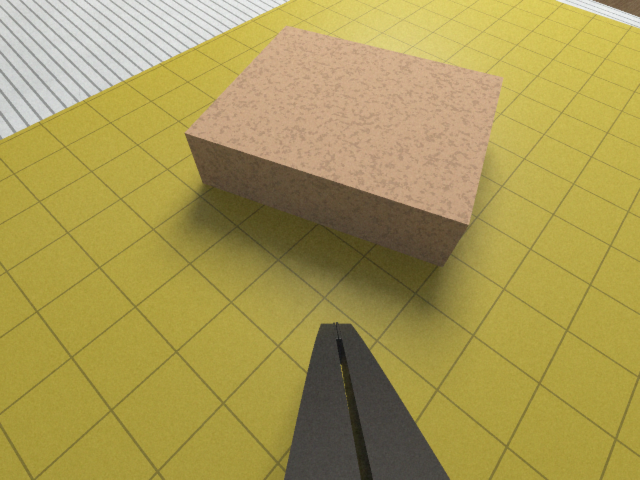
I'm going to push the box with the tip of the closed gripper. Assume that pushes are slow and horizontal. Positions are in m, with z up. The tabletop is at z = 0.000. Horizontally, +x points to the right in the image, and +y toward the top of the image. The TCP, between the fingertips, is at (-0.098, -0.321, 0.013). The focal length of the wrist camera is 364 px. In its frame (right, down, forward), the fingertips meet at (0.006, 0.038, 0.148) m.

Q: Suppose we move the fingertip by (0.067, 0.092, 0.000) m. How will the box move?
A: It slides, and turns counterclockwise by about 30° (seen from above).

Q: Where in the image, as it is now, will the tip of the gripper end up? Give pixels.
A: (453, 171)

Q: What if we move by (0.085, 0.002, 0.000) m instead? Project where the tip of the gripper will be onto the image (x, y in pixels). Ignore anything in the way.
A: (540, 330)

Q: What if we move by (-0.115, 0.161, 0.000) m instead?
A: (150, 89)
